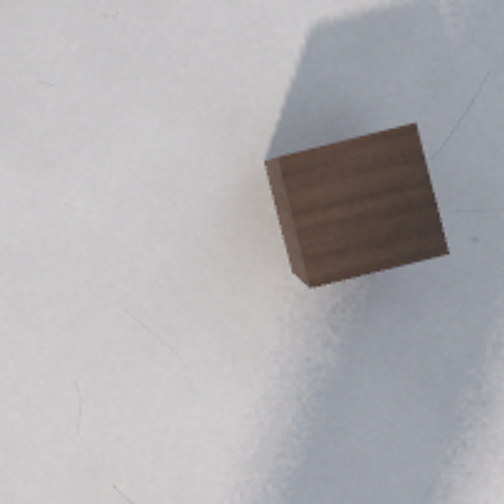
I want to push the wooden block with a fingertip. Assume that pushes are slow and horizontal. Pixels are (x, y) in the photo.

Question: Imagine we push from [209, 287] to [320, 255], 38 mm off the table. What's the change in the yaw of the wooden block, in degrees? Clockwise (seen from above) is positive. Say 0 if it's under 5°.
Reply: -19
